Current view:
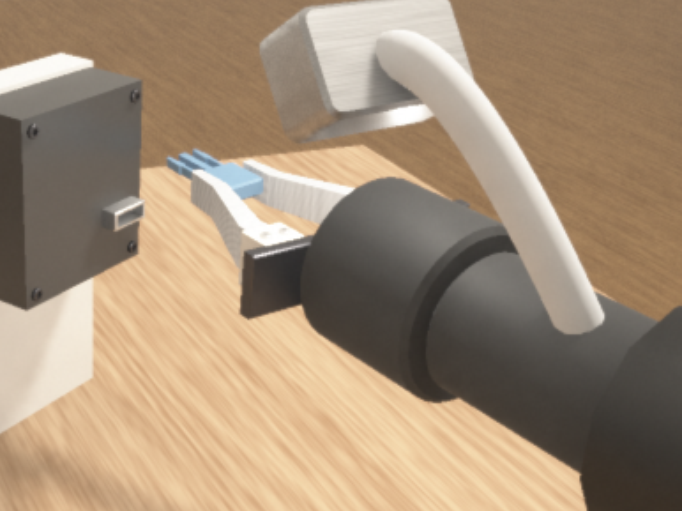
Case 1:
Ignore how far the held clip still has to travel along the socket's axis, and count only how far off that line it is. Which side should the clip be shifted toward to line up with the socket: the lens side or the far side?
the lens side

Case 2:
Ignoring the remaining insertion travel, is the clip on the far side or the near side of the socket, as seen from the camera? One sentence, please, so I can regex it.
It is on the far side.

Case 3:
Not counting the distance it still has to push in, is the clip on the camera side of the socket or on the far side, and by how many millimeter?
On the far side, 18.2 mm.

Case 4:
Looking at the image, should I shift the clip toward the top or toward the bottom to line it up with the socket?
Shift it toward the bottom of the image.

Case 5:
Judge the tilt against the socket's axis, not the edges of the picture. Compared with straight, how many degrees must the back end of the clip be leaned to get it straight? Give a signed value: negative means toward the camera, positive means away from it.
+19.3°

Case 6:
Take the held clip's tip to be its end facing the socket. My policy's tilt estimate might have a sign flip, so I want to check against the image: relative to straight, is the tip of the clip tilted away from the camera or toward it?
The tip is tilted away from the camera.

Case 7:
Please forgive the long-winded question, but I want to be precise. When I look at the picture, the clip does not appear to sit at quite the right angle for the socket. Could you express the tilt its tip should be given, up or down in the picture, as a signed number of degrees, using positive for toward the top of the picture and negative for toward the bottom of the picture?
-8.6°

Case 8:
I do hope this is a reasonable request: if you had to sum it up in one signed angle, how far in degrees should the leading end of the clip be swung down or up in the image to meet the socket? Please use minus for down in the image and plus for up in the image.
-8.6°

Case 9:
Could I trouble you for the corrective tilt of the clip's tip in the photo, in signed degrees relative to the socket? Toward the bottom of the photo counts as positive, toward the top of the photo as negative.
+8.6°
